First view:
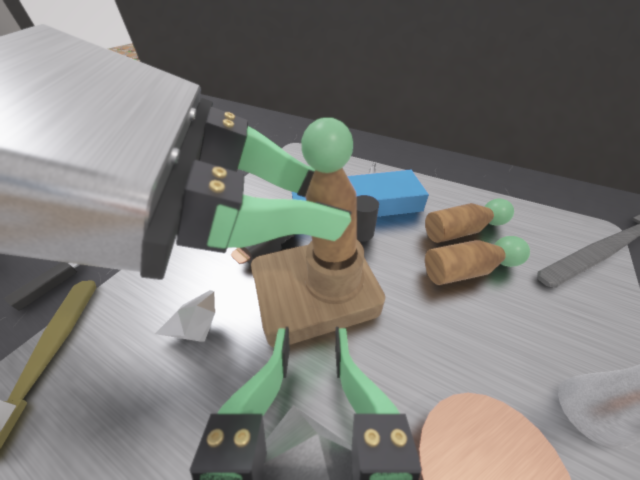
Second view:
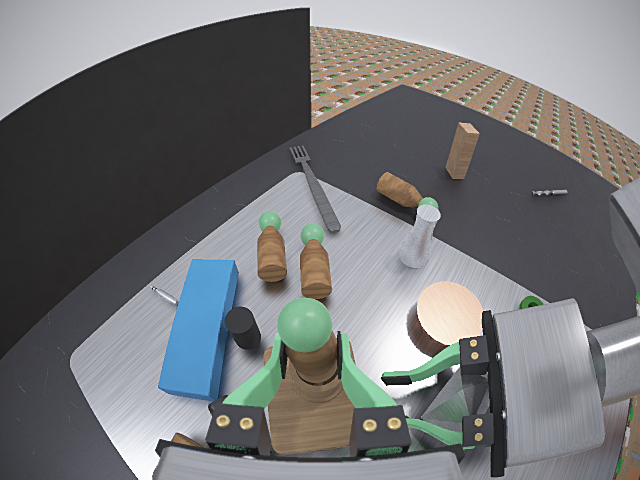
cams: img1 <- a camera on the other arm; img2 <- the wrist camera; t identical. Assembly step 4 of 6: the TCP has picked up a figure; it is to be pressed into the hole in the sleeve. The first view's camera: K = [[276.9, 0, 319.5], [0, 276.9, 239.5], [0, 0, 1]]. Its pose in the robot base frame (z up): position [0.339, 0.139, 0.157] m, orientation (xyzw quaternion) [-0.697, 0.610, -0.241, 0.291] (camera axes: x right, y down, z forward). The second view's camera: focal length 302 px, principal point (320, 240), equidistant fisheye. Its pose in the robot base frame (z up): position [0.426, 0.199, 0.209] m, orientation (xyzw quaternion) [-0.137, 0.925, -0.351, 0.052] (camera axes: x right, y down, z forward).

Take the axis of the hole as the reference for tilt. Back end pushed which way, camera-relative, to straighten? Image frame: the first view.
Toward the camera.
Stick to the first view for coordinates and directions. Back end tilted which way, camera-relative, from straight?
Away from the camera.
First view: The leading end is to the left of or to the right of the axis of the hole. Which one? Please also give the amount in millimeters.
0.2 mm left
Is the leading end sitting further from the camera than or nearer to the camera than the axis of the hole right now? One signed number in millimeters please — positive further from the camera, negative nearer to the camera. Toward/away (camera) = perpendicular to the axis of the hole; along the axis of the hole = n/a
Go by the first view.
0.6
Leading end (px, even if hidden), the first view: (334, 247)
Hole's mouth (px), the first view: (334, 252)
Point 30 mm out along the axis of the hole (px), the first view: (336, 211)
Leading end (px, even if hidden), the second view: (316, 362)
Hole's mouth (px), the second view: (317, 364)
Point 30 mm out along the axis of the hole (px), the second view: (317, 345)
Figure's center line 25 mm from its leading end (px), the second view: (312, 349)
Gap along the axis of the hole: 3.8 mm
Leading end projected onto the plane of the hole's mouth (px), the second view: (316, 364)
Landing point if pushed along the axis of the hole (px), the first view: (334, 251)
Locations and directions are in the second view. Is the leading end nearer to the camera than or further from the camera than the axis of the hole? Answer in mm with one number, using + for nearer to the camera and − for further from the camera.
0.1
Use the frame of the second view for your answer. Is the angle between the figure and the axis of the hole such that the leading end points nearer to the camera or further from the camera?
Further
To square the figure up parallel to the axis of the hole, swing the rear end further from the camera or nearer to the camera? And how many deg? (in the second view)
3.4° further
